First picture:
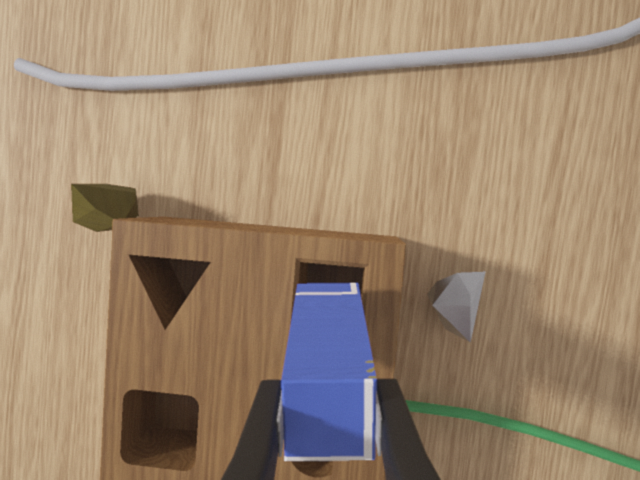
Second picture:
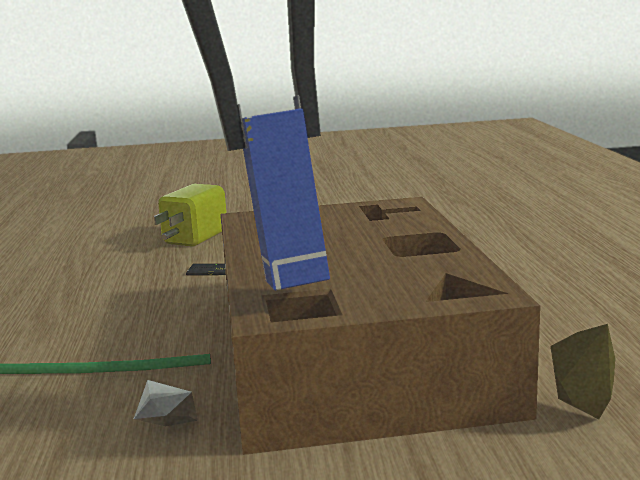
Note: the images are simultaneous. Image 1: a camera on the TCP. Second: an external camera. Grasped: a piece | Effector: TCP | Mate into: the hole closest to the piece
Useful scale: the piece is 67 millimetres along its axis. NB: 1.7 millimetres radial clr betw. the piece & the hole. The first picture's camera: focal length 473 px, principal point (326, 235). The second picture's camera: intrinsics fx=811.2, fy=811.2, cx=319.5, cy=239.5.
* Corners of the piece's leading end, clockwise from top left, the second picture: (267, 282), (317, 272), (328, 279), (275, 290)
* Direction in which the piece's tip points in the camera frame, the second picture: [0.16, 0.98, 0.14]
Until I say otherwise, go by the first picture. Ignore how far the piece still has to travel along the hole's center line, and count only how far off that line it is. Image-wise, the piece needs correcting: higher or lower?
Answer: Higher
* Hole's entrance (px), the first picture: (329, 297)
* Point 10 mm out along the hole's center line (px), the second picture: (298, 281)
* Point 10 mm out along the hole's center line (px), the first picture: (327, 302)
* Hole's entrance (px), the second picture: (300, 304)
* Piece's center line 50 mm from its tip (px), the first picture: (328, 382)
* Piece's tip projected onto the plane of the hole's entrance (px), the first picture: (329, 306)
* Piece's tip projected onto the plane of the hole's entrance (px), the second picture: (298, 301)
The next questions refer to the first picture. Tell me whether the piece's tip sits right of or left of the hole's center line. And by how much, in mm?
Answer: Right, 0.1 mm
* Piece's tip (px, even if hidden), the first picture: (328, 311)
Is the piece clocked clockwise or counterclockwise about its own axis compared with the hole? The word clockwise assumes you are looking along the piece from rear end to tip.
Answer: Counterclockwise
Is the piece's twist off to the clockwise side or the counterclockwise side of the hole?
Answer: counterclockwise
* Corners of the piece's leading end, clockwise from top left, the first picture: (299, 284), (356, 284), (356, 336), (300, 337)
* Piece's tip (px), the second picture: (297, 281)
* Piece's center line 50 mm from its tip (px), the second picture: (276, 158)
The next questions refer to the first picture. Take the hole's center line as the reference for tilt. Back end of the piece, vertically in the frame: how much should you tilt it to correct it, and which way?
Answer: 11°, up
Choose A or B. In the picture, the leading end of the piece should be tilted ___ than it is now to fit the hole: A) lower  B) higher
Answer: A
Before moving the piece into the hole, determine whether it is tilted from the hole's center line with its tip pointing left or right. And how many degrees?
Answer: Left, 4°
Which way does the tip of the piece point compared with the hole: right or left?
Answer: Left
